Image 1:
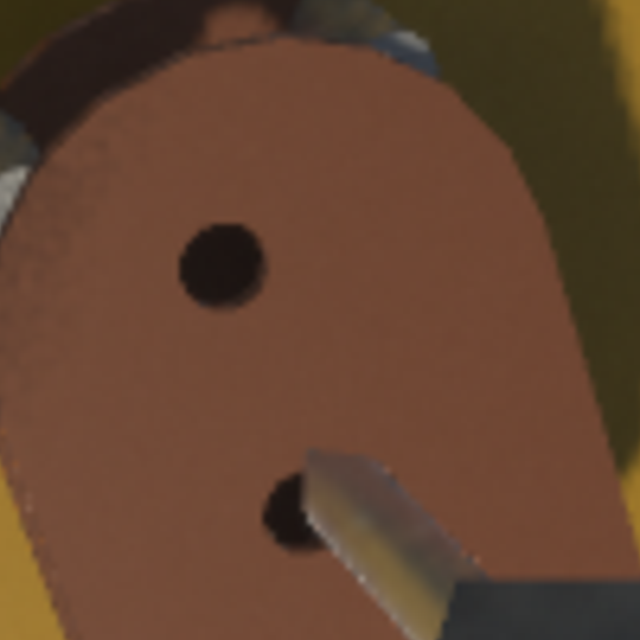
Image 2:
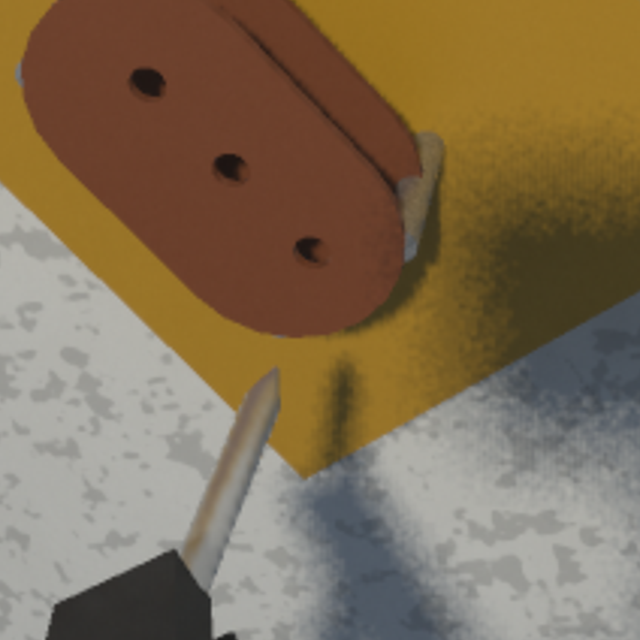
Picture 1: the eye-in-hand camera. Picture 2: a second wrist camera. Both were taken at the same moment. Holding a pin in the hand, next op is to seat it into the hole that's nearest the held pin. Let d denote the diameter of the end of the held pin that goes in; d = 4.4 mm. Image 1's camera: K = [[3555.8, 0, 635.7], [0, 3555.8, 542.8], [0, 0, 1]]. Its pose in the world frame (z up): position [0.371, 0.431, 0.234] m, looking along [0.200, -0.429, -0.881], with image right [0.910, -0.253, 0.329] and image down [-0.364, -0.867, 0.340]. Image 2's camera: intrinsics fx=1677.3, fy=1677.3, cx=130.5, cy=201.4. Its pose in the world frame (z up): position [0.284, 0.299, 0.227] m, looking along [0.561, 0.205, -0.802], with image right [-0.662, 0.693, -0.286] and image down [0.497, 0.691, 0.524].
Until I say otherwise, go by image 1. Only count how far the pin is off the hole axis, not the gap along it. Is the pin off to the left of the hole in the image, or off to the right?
It's off to the left.
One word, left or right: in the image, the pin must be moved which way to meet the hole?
right
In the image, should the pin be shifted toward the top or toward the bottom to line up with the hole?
Toward the top
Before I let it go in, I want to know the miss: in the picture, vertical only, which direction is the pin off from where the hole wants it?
Down
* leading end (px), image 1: (309, 455)
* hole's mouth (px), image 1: (223, 267)
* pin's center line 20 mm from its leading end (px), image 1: (440, 597)
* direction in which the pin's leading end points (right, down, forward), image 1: [-0.36, -0.33, 0.87]
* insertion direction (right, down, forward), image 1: [-0.33, -0.34, 0.88]
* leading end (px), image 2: (276, 368)
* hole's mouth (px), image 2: (312, 253)
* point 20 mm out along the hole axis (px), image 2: (279, 343)
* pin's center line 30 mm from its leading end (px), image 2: (203, 546)
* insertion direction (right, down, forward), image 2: [0.29, -0.52, 0.80]
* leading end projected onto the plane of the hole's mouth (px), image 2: (322, 239)
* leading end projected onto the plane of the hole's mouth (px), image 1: (185, 295)
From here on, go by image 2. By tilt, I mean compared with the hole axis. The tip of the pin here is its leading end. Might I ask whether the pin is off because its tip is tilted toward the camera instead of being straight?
Yes
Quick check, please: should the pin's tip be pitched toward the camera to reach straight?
No
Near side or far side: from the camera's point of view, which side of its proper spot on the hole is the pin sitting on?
Near side
